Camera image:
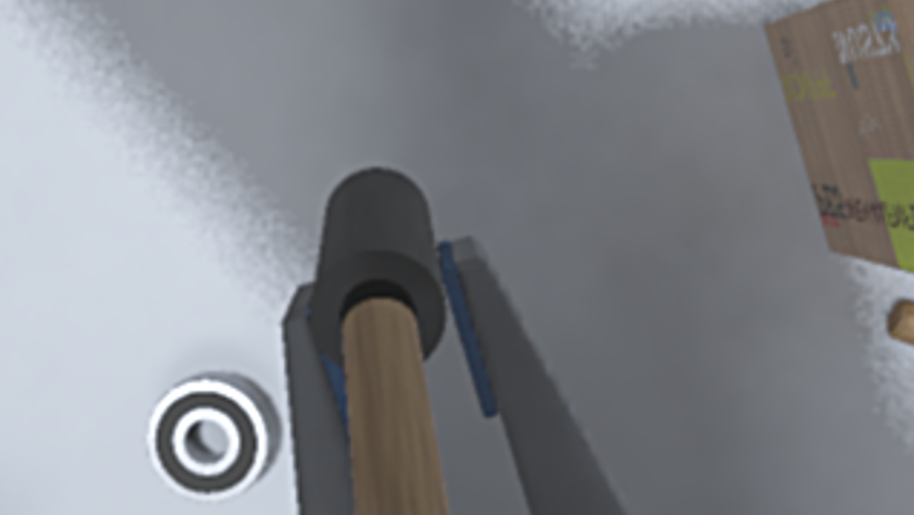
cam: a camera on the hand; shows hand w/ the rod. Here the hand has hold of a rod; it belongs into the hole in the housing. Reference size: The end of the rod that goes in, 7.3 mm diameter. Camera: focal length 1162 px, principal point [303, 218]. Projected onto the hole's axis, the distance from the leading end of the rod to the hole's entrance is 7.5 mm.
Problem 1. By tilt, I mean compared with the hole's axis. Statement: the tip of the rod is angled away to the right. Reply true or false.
false
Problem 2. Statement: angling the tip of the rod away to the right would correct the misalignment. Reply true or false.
true
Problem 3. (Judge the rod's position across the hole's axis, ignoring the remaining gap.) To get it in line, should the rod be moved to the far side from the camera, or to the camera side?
To the far side from the camera, 1.7 mm.
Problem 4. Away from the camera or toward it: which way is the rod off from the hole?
toward
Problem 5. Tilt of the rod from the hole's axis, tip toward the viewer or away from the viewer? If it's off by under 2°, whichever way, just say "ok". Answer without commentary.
toward
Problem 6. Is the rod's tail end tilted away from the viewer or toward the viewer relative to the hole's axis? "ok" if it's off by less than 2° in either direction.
away
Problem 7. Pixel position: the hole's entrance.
[378, 315]
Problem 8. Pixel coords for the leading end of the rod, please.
[379, 326]
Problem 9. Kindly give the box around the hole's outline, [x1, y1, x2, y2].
[339, 278, 416, 350]
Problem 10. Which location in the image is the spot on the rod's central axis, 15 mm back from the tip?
[390, 419]
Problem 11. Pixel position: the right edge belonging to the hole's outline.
[416, 314]
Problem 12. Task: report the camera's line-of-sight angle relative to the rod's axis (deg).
33
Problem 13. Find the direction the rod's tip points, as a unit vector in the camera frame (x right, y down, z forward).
[-0.01, -0.46, 0.89]
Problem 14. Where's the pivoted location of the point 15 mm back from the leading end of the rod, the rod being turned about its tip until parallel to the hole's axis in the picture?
[379, 388]
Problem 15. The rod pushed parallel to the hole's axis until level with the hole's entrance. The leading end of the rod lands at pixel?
[378, 300]
